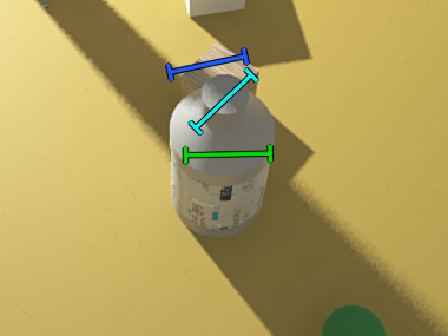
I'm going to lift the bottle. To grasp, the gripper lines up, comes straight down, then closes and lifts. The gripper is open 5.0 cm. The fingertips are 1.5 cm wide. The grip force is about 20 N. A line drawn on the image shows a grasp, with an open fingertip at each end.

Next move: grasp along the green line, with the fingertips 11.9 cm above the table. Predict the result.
The fingers miss it, and close on air.
